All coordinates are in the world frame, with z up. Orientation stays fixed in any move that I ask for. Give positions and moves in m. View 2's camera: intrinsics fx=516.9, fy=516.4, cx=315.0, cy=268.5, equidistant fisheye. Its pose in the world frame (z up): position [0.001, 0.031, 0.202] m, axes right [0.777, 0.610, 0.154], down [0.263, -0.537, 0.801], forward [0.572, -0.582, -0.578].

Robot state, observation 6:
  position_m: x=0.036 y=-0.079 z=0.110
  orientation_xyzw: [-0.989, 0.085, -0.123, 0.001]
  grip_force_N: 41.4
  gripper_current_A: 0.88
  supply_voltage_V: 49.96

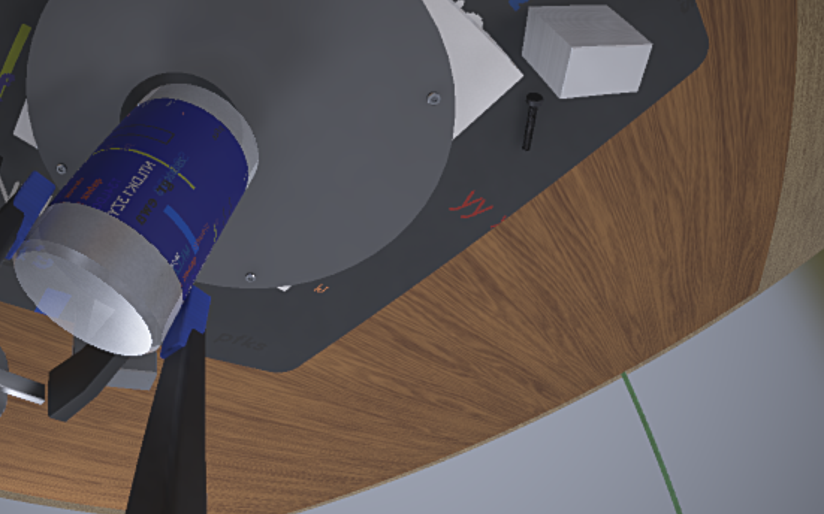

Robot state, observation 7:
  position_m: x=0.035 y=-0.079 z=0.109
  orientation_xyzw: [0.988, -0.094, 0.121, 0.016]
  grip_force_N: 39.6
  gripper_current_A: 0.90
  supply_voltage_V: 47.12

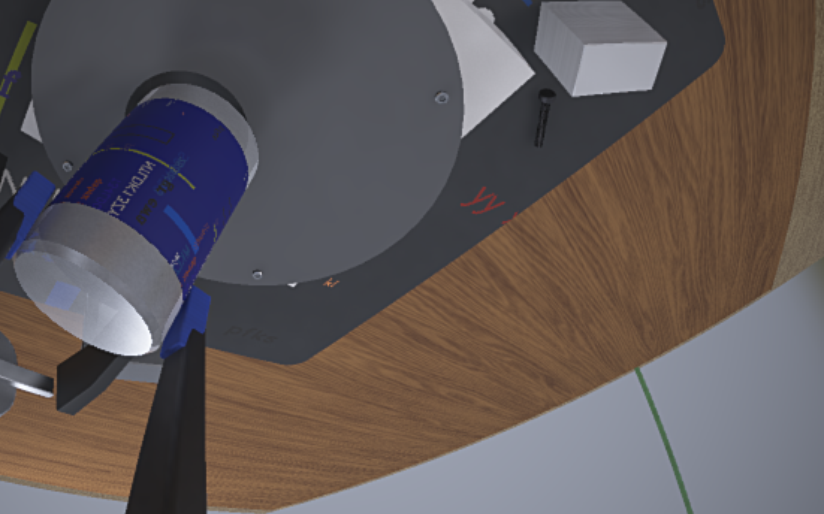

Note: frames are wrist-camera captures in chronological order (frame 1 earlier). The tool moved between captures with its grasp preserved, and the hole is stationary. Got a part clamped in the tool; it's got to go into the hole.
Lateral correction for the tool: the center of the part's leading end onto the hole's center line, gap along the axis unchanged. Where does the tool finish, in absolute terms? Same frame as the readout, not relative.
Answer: x=0.031 y=-0.086 z=0.108
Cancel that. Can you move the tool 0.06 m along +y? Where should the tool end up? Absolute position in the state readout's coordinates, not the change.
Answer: x=0.035 y=-0.019 z=0.109
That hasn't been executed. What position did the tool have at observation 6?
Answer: x=0.036 y=-0.079 z=0.110
